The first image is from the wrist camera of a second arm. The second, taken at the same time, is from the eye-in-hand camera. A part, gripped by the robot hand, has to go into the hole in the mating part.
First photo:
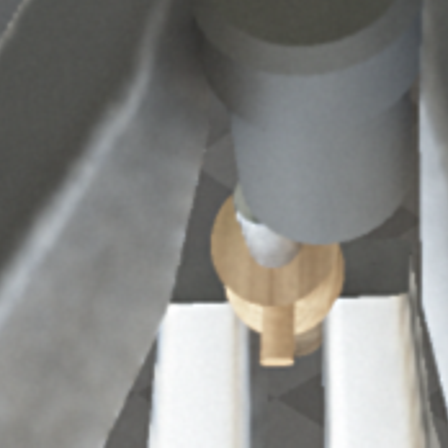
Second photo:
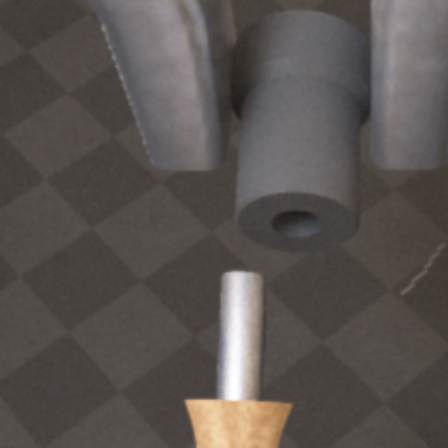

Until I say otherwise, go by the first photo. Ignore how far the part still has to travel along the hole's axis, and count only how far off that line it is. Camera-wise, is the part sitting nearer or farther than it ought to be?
farther
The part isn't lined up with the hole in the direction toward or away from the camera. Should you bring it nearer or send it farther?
Nearer
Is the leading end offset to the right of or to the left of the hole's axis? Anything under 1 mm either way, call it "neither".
Left
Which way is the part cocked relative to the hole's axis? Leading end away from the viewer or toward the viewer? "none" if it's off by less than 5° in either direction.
Toward
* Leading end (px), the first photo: (263, 195)
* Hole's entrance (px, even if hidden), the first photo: (326, 167)
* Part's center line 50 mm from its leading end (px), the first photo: (296, 314)
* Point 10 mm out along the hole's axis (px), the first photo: (332, 232)
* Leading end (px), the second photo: (245, 275)
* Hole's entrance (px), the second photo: (297, 224)
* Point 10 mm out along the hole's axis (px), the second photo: (294, 298)
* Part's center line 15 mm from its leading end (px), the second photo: (239, 401)
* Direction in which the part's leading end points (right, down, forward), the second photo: [0.03, -0.99, 0.10]
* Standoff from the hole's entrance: 0.0063 m
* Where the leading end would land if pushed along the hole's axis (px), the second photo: (247, 229)
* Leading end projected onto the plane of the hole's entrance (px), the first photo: (257, 154)
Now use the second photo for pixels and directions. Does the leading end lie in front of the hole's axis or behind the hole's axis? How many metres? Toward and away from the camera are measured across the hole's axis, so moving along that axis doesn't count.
Behind, 0.0020 m
